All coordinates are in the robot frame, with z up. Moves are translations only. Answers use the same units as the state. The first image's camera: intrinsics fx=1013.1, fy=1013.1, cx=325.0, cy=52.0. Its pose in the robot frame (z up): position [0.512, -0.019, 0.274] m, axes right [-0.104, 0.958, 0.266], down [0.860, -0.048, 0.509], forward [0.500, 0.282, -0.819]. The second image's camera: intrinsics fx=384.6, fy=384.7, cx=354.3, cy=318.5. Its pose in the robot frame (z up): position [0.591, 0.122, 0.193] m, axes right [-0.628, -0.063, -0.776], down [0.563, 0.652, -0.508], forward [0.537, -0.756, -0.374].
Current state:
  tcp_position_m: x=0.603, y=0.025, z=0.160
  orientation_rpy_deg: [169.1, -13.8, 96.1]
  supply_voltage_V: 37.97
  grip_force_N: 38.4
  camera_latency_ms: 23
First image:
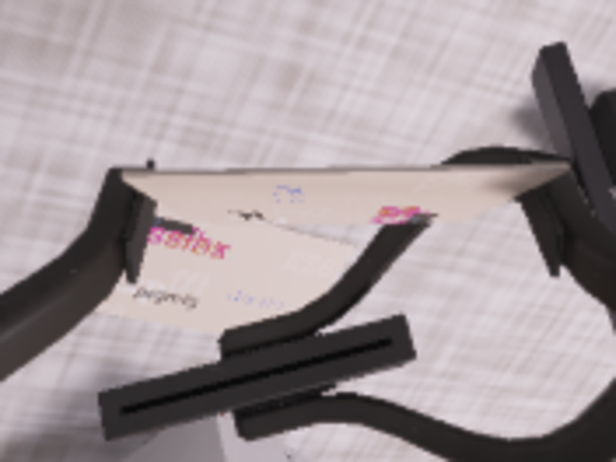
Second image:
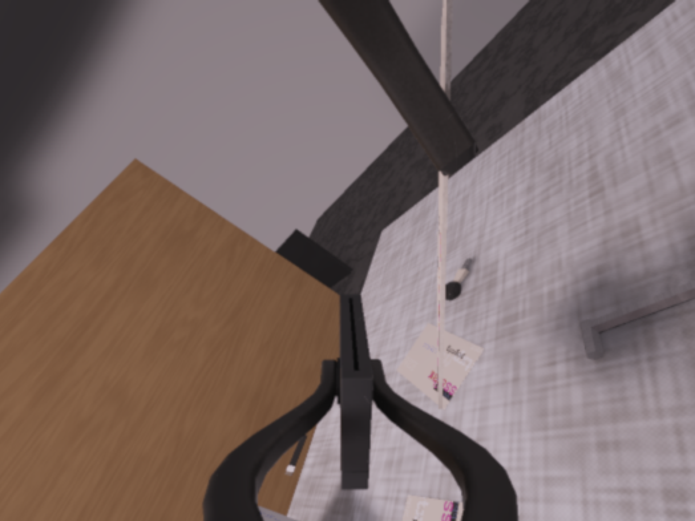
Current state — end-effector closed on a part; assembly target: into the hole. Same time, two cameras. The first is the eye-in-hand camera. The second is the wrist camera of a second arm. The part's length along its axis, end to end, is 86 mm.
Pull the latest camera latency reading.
23 ms
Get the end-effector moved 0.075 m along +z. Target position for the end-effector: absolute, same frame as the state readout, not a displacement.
x=0.603, y=0.025, z=0.235
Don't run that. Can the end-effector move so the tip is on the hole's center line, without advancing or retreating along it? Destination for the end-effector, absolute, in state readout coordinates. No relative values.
x=0.624, y=0.008, z=0.178
